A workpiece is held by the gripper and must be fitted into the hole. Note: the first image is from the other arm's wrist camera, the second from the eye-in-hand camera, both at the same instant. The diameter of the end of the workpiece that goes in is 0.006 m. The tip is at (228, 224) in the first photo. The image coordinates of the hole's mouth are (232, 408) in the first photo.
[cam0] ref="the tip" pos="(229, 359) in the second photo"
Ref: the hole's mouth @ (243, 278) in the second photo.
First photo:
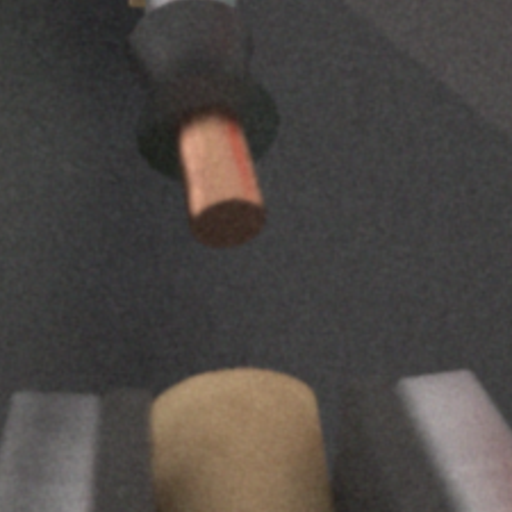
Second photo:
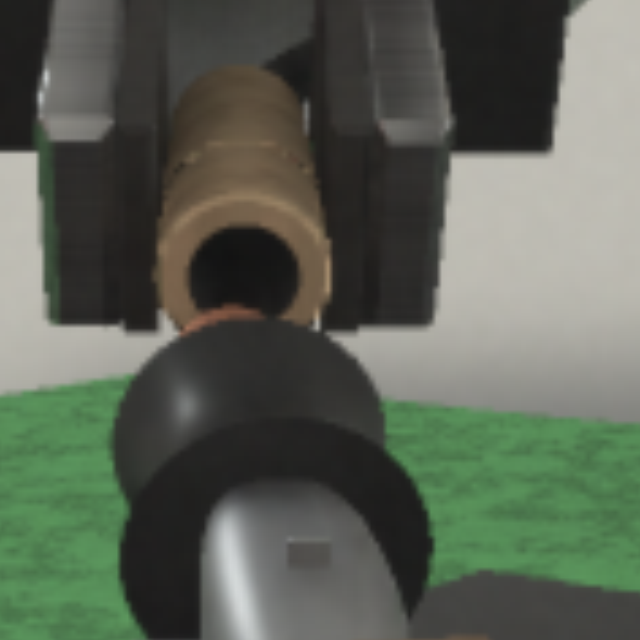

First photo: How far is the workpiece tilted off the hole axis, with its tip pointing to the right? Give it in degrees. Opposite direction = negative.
4.4
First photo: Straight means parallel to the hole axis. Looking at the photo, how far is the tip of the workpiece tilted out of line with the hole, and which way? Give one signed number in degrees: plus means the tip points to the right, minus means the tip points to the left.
4.4°
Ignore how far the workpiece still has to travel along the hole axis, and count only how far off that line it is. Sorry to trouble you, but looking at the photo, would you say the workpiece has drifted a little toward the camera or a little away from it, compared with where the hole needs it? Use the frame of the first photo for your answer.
toward
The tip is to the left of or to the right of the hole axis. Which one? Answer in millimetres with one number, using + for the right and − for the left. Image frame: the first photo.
1.0
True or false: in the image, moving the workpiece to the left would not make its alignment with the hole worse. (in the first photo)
True
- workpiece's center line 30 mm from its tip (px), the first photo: (181, 11)
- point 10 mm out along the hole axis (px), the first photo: (221, 289)
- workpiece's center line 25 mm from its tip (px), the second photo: (282, 583)
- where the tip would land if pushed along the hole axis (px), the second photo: (228, 265)
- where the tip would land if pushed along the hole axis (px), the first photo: (247, 401)
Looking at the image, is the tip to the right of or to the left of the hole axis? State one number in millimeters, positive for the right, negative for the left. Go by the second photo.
-0.8
